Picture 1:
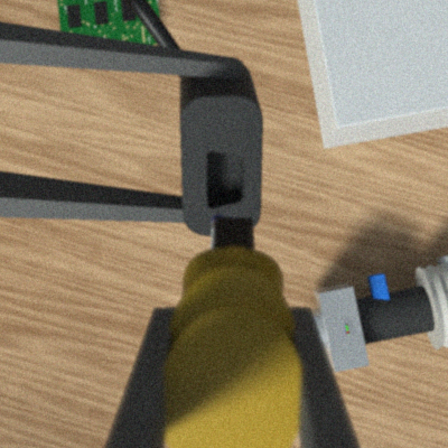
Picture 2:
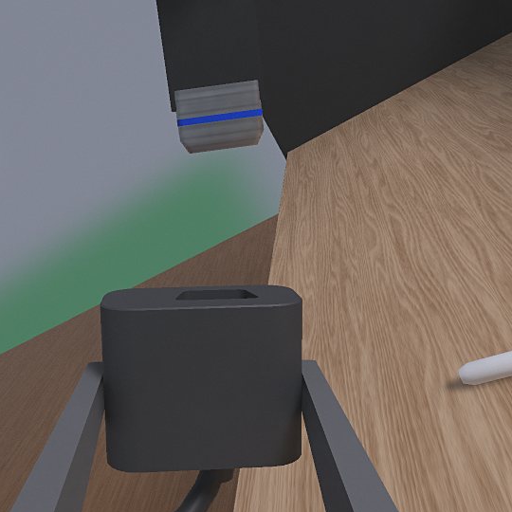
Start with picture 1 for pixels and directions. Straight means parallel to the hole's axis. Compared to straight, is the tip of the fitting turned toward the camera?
No
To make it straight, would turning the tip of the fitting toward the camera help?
Yes
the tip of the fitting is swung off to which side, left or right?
right
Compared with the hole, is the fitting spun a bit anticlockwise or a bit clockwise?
clockwise
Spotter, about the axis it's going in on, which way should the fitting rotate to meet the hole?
Counterclockwise
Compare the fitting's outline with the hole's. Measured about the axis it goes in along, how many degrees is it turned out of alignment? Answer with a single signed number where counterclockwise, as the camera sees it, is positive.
-3.1 degrees
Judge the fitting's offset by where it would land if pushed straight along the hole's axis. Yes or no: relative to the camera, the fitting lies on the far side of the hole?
Yes
